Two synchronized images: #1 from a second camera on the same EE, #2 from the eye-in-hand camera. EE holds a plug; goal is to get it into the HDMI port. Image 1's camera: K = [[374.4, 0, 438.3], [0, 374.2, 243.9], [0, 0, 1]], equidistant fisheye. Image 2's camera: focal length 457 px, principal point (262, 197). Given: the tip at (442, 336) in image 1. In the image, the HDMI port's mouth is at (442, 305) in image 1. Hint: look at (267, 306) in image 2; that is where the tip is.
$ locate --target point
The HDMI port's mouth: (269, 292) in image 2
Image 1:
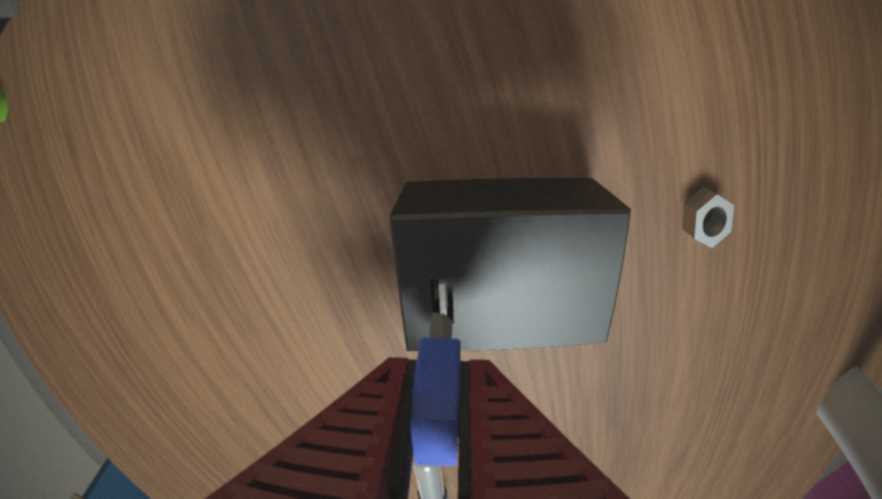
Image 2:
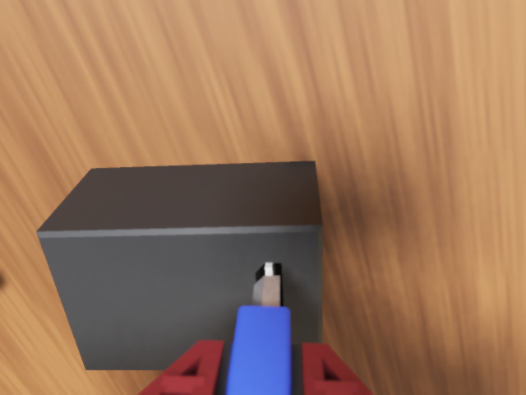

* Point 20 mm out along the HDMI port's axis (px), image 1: (438, 362)
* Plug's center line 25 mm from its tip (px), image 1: (436, 426)
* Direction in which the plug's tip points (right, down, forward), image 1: [0.05, -0.45, 0.89]
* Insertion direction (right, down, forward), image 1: [0.05, -0.41, 0.91]
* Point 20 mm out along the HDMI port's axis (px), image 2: (265, 376)
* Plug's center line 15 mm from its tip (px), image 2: (263, 372)
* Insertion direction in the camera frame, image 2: [0.05, -0.49, 0.87]
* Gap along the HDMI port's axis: 7.6 mm
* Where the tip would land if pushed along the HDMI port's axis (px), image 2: (268, 279)
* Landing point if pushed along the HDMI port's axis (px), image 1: (443, 317)

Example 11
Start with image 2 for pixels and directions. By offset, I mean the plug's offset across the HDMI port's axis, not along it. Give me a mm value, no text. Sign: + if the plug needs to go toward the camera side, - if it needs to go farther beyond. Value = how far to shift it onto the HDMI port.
-3.4

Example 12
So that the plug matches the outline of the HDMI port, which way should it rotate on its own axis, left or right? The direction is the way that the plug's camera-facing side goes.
Left

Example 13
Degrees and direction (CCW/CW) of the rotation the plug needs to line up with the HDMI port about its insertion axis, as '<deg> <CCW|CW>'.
2.7 CCW

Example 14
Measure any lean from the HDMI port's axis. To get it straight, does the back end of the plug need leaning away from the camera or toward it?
Away from the camera

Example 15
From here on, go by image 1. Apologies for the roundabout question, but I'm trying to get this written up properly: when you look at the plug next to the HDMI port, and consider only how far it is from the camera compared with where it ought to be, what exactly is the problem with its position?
It's too far from the camera

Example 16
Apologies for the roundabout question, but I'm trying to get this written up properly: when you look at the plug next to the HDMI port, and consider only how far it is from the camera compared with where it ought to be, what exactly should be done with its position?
Move it closer to the camera
